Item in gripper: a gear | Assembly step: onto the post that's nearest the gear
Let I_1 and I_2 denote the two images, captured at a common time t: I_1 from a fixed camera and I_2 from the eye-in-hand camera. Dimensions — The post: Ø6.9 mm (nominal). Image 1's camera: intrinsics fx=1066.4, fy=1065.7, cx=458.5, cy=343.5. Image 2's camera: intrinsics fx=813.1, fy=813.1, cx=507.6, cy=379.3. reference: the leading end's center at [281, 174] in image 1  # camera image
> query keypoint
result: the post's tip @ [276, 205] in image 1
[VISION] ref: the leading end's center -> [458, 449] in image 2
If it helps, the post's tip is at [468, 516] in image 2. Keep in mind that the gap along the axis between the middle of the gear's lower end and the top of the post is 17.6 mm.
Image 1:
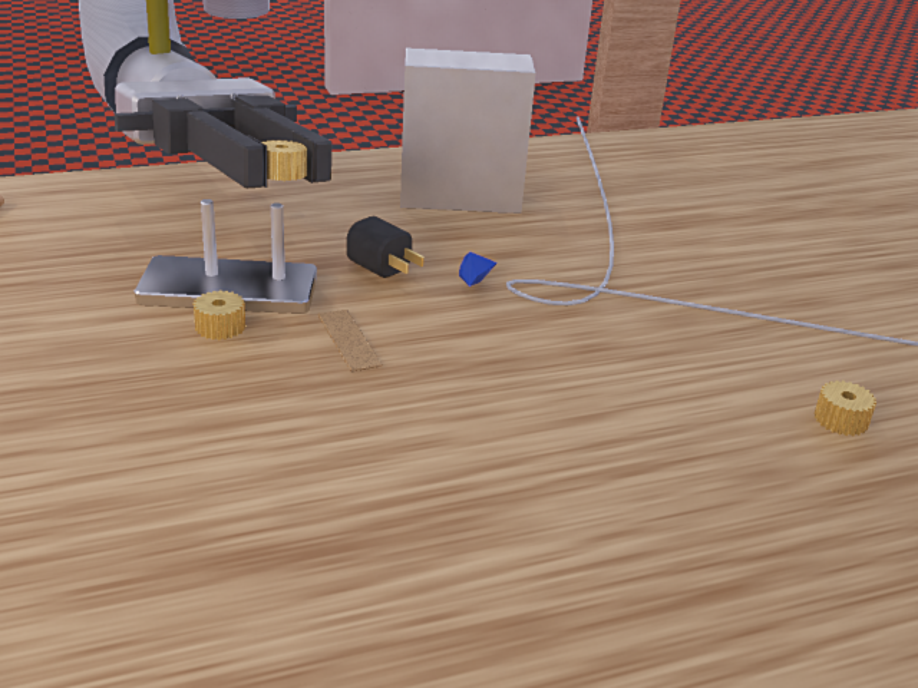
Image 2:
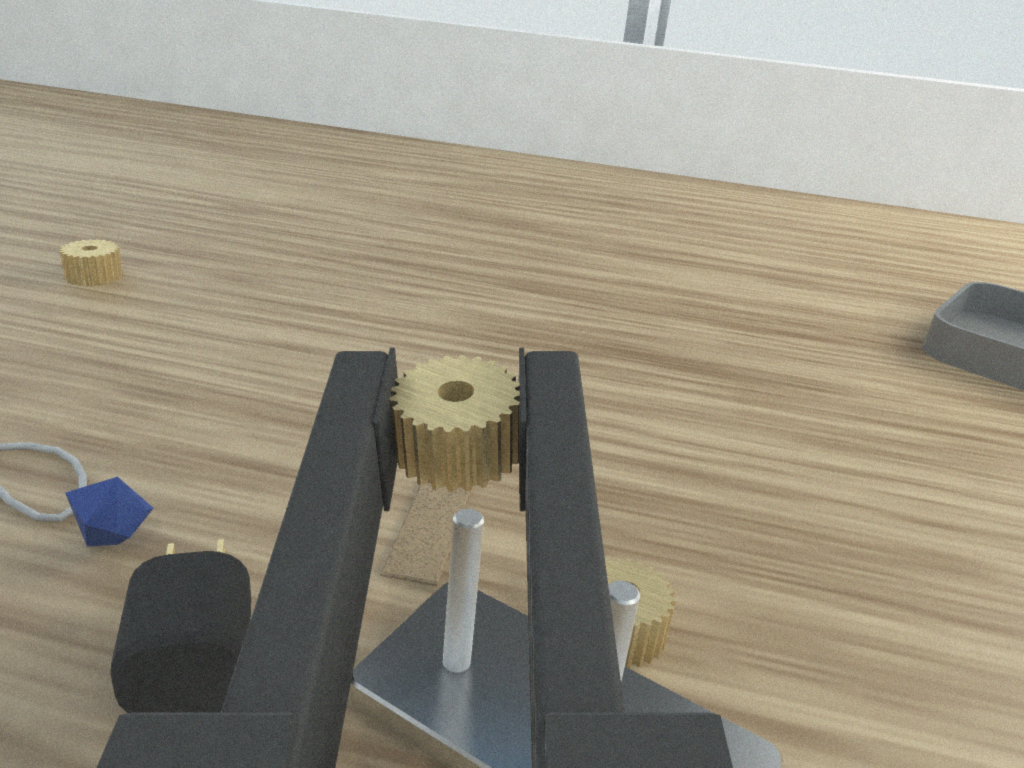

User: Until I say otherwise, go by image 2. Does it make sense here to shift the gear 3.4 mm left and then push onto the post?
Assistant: No. That move goes the wrong way. Swing the gear's back end 5° right and 7° away from the camera, pivoting on its leading end. Shift the gear 3.4 mm right. Then push it straight on.
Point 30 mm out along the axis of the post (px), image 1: [275, 153]
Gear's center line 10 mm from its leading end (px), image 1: [281, 156]
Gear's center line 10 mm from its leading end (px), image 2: [456, 411]
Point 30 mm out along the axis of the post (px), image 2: [478, 399]
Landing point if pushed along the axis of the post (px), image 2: [453, 515]
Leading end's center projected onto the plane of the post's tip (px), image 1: [282, 204]
